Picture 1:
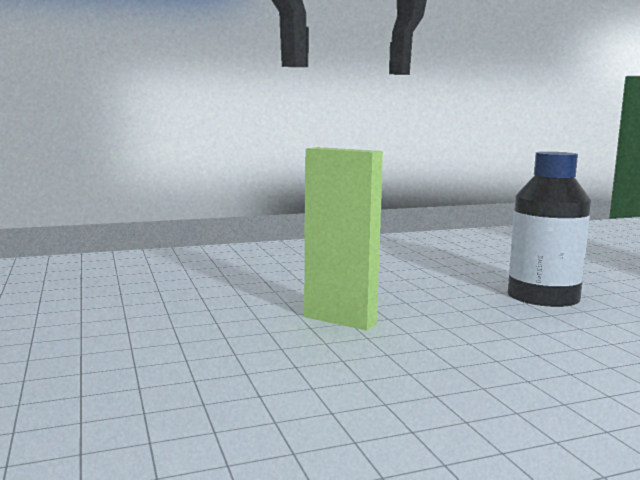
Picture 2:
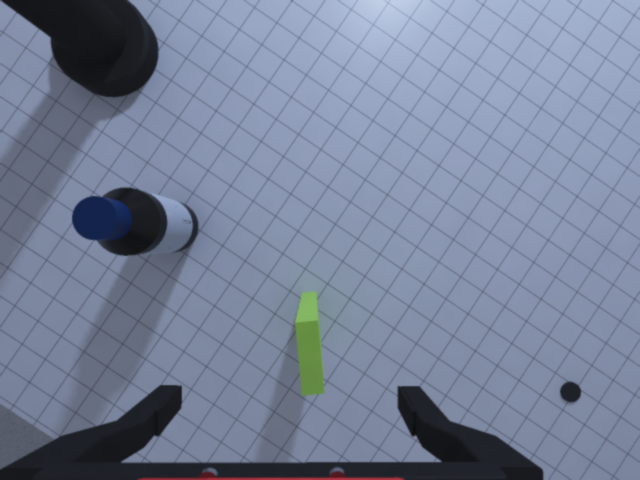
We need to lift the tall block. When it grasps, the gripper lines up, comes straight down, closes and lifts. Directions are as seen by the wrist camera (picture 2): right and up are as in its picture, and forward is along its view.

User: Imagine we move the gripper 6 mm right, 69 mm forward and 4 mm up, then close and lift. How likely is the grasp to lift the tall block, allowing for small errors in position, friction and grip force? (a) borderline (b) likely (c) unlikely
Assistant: b
